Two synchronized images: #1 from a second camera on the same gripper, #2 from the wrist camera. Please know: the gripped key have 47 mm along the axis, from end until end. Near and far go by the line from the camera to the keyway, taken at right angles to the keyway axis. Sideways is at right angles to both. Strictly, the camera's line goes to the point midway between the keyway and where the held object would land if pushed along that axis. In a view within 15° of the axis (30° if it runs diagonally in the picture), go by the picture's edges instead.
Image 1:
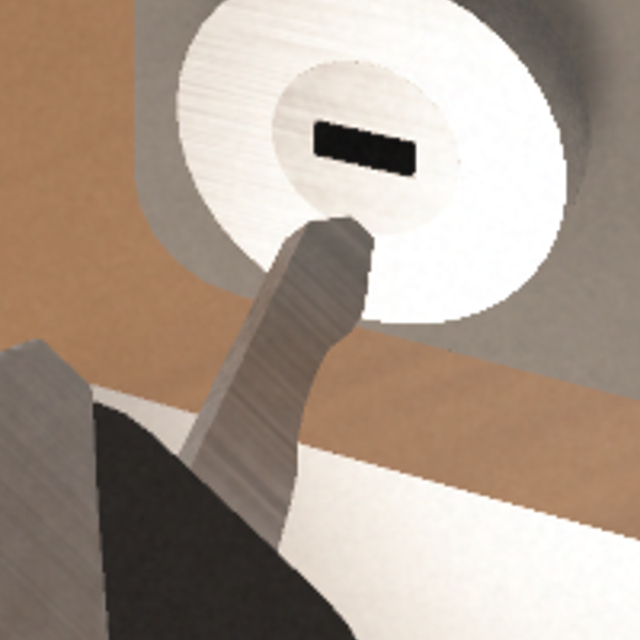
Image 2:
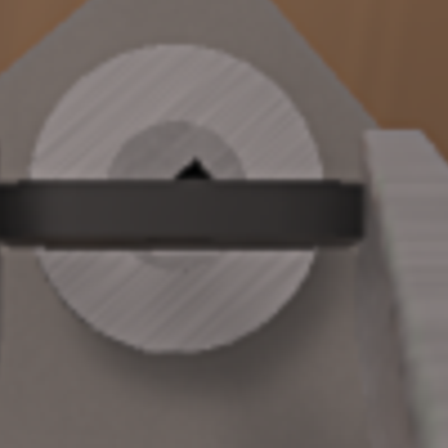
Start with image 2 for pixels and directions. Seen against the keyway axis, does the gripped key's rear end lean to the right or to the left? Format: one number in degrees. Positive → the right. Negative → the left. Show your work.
Tip at (179, 241)
30 mm back along its center line: (179, 221)
If it were straight, that would be at (216, 217)
The difference has a component of 37.2 px to the left
At about 15.4 px/mm, that's 37.2 / 15.4 = 2.4 mm
Its rear end leans asin(2.4 / 30) = 5° that way, so its tip points to the right
=> -5
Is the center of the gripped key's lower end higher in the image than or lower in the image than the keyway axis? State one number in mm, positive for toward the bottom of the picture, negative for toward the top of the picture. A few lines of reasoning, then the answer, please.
Tip at (179, 241), keyway at (176, 195)
Gap along the axis ≈ 13.3 mm
Pushed straight in, it lands at (166, 249)
Its miss has a component of 54.5 px toward the bottom of the picture
Scale that way ≈ 12.48 px/mm
Offset = 54.5 / 12.48 = 4.4 mm
=> 4.4
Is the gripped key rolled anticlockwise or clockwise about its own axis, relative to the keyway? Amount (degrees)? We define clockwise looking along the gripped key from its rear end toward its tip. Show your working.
Across its tip, its midline runs from (167, 241) to (191, 241)
Matched to the keyway, that would run from (170, 249) to (188, 233)
So it's rolled about 41° clockwise
=> 41° clockwise
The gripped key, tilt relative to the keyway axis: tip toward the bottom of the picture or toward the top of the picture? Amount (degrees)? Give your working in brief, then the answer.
Tip at (179, 241)
30 mm back along its center line: (179, 221)
If it were straight, that would be at (216, 217)
The difference has a component of 4.2 px toward the bottom of the picture
At about 15.99 px/mm, that's 4.2 / 15.99 = 0.3 mm
Its rear end leans asin(0.3 / 30) = 1° that way, so its tip points toward the top of the picture
=> 1° up
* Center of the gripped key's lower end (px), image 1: (350, 236)
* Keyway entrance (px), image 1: (364, 148)
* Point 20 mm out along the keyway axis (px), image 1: (248, 326)
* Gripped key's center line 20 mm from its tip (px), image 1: (246, 466)
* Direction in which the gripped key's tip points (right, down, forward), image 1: [0.39, -0.41, 0.83]
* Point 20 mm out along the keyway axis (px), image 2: (197, 176)
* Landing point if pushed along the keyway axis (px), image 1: (422, 122)
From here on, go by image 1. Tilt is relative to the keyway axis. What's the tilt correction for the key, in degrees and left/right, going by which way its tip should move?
5° right
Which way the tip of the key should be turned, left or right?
It should be turned to the right.
